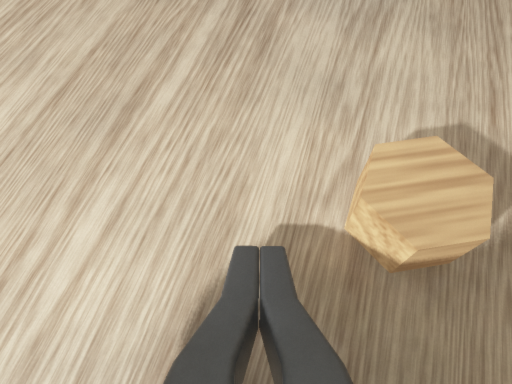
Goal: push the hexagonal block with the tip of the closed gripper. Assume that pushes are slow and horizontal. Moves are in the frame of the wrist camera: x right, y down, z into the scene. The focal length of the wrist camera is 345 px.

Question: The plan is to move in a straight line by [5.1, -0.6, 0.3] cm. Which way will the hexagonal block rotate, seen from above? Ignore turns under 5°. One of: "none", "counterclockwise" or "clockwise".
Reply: counterclockwise
